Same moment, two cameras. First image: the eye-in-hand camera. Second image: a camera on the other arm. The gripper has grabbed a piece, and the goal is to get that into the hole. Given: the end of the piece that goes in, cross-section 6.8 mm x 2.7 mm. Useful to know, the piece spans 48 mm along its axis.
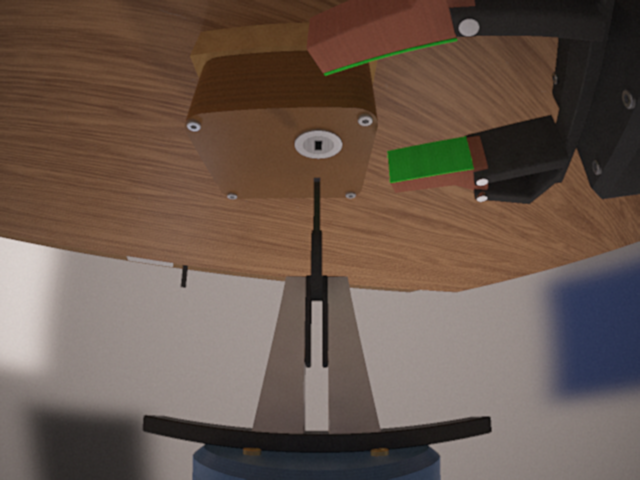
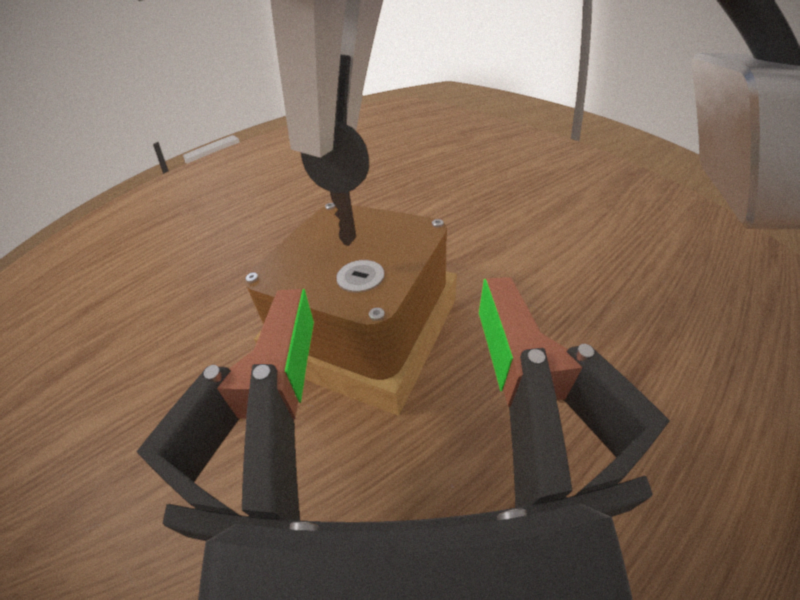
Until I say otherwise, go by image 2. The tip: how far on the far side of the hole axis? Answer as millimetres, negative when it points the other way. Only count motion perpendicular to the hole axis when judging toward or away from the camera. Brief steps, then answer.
Image 2: tip at (348, 243), hole at (360, 274)
Image 1: tip at (317, 178), hole at (318, 145)
Let g be the gap along the axis, d the offset away from image 2's camera, and s the offset to the right in image 2
s ≈ -2.4 mm
In image 2 it looks 12.4 mm out along the axis: 0.79 g + 0.62 d + 0.01 s = 12.4
In image 1 it looks -0.4 mm across the axis (right is positive): -0.81 d - 0.59 s = -0.4
Solving: g = 14.0 mm, d = 2.2 mm
Answer: 2.2
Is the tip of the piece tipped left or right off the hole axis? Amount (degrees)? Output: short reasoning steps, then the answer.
Tip at (348, 243)
30 mm back along its center line: (336, 171)
If it were straight, that would be at (336, 171)
The difference has a component of 0.0 px left
At about 2.95 px/mm, that's 0.0 / 2.95 = 0.0 mm
Its tail end leans asin(0.0 / 30) = 0° that way
Answer: 0 deg
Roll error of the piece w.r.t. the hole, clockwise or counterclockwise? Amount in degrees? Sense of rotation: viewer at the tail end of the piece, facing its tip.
0 deg
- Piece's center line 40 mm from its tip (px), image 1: (316, 279)
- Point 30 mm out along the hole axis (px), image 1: (318, 212)
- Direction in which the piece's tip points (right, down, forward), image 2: [0.06, 0.73, 0.68]
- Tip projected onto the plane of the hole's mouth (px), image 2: (353, 272)
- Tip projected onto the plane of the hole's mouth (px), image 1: (317, 150)
